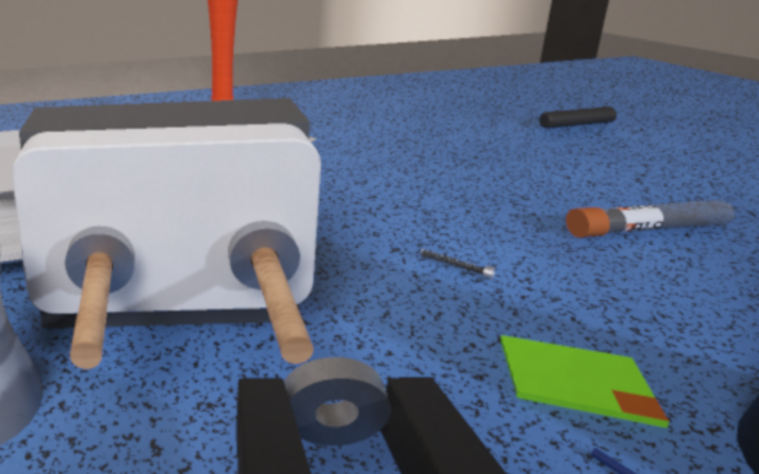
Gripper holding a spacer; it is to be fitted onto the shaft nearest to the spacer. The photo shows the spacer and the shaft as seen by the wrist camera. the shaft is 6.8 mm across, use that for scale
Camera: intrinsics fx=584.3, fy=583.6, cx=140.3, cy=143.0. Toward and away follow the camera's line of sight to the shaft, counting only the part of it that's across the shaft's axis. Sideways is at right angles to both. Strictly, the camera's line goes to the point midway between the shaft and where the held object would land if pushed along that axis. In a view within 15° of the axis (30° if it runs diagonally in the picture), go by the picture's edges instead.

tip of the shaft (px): [297, 350]
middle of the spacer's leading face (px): [330, 390]
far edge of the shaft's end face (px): [301, 362]
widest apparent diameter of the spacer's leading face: 103 px
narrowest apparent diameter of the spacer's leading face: 66 px
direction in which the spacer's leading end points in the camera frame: [0.06, -0.48, 0.87]
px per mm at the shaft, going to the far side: 3.8

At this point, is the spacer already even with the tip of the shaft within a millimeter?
no
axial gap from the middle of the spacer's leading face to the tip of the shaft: 13.0 mm
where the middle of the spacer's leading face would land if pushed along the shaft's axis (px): [312, 345]
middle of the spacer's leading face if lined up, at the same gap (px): [313, 396]

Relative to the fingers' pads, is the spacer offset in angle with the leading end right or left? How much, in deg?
3° right

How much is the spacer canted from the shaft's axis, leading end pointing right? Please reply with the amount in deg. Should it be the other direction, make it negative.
+6

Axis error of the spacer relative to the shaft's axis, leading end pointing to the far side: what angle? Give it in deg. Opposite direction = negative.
-8

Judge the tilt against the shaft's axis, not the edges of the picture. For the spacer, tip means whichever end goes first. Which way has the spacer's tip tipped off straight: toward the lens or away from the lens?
Toward the lens, by 8°.

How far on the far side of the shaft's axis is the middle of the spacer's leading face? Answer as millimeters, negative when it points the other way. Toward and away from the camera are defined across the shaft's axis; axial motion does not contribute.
0.0
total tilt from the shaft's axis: 10°
